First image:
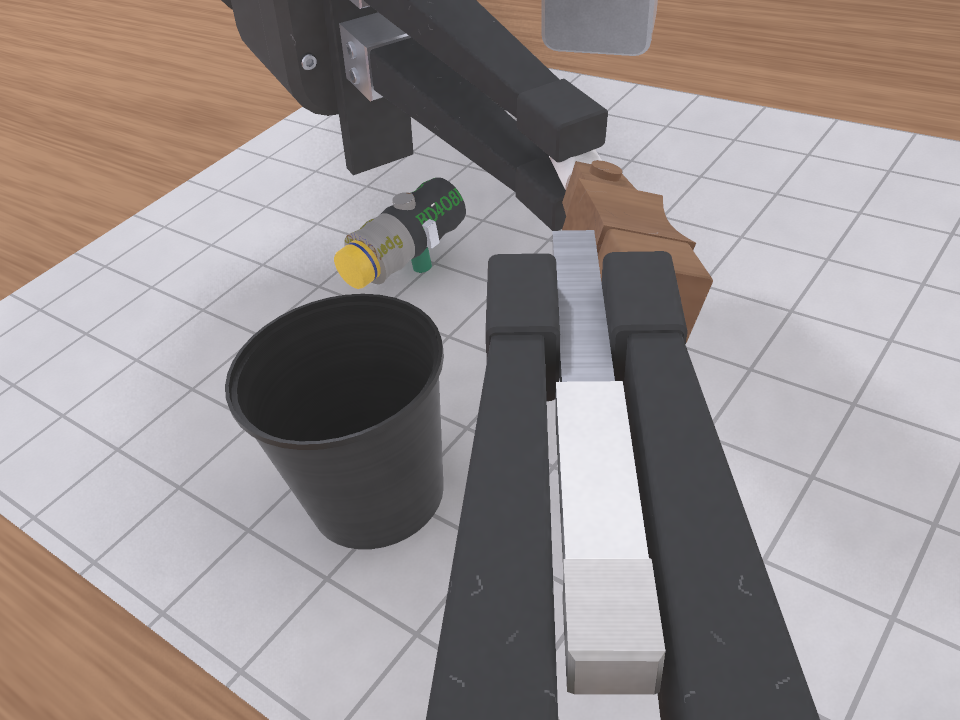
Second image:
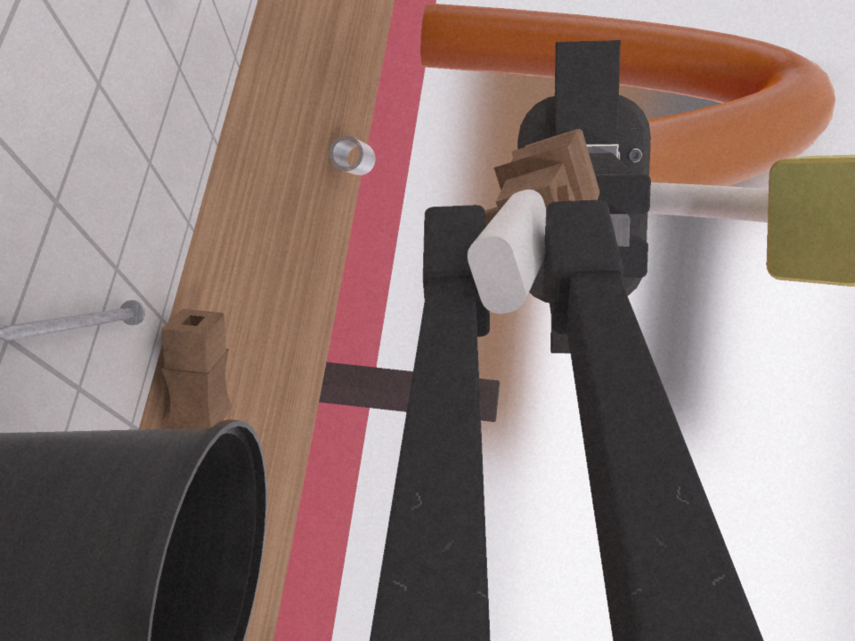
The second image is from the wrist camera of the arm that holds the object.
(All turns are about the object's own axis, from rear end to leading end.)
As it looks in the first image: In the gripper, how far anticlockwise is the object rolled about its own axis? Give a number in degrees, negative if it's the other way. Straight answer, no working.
-17

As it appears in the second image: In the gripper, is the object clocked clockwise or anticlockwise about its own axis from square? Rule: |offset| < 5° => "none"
Anticlockwise
